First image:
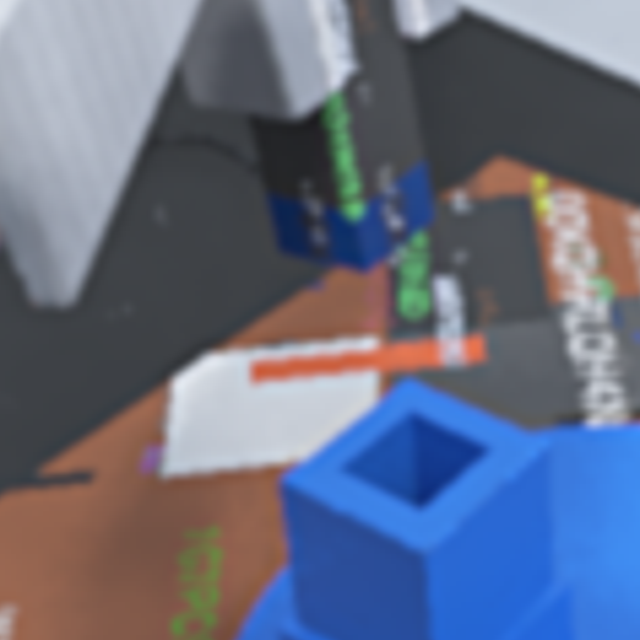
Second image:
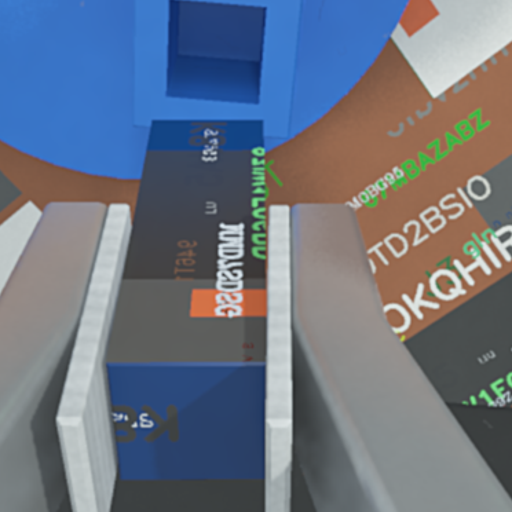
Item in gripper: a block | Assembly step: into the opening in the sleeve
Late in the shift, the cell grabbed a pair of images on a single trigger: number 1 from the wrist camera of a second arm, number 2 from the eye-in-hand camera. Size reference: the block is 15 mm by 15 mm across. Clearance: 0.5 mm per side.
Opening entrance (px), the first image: [415, 459]
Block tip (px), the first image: [357, 237]
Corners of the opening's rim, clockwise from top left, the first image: [336, 469], [410, 410], [493, 448], [421, 511]
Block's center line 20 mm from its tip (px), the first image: [332, 109]
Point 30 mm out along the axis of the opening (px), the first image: [402, 293]
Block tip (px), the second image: [209, 170]
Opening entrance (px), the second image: [215, 53]
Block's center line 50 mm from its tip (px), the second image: [192, 396]
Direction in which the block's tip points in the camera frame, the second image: [0.00, -0.64, 0.77]
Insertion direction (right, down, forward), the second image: [0.00, -0.55, 0.83]
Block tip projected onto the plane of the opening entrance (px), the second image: [219, 92]
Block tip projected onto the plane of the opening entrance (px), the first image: [377, 447]
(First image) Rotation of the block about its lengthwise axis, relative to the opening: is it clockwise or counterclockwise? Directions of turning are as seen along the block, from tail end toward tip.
Counterclockwise
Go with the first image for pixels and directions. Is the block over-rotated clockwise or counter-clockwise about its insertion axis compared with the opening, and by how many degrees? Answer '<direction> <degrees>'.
counter-clockwise 5
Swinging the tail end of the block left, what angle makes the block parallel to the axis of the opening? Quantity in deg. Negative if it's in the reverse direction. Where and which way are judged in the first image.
-5
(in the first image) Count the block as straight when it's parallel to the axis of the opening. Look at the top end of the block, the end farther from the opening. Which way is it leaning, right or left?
Left
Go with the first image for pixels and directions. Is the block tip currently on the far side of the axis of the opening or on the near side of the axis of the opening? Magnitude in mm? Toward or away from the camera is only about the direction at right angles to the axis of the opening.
Far side, 4 mm
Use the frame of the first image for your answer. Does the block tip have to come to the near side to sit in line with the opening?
Yes
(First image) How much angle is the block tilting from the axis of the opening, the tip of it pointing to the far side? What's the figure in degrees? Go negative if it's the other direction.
-4
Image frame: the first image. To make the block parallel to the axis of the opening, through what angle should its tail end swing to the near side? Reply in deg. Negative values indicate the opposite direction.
4
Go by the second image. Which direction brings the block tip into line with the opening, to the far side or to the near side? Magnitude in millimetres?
Near side, 6 mm
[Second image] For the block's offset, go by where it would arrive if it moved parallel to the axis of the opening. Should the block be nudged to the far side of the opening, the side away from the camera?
No
